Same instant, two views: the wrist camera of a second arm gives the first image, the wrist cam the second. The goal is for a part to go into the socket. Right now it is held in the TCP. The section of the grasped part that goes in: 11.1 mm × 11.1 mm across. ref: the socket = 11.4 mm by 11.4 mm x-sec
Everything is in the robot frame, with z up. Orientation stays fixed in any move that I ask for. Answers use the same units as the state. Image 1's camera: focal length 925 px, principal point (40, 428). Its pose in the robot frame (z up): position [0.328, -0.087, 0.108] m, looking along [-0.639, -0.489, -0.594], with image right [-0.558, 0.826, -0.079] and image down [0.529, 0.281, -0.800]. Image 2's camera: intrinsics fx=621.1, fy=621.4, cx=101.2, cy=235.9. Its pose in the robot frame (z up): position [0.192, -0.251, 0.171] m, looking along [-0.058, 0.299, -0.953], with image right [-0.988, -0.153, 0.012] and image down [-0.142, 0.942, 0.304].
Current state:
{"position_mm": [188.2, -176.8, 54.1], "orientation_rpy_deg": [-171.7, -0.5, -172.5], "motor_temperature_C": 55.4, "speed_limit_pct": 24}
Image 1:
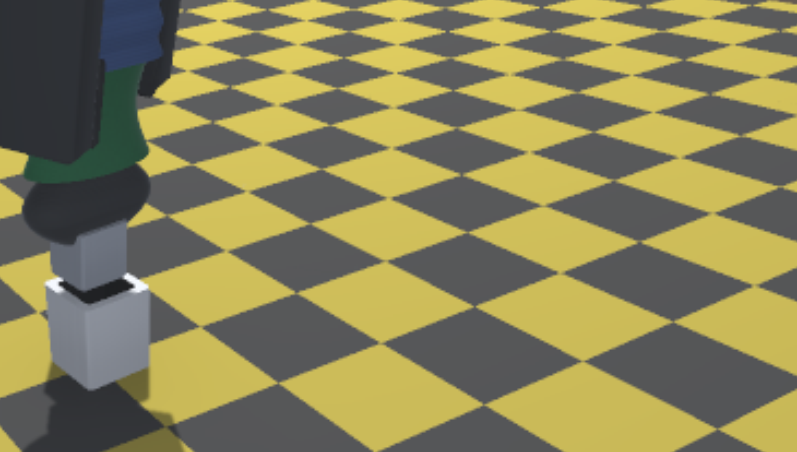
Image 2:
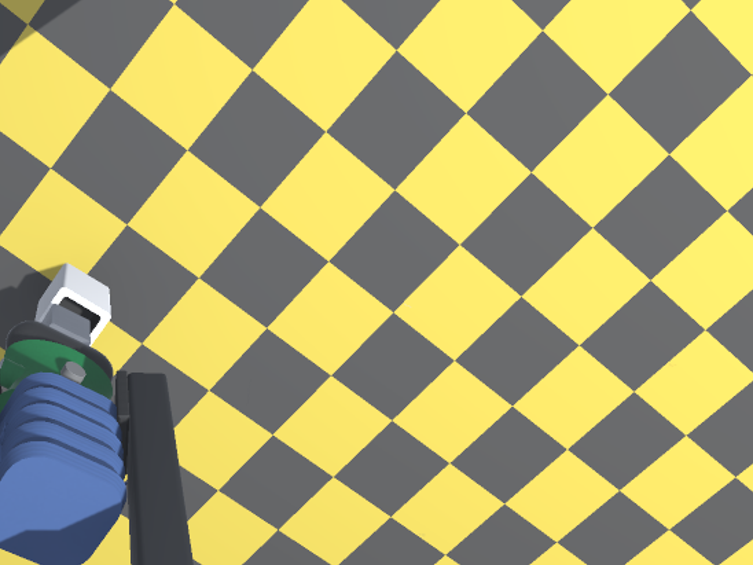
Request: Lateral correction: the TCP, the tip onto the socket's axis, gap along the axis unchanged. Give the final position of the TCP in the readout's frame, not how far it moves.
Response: [185.8, -176.7, 54.1]
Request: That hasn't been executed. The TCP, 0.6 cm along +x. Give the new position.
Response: [194.2, -176.8, 54.1]
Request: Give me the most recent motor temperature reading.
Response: 55.4 C
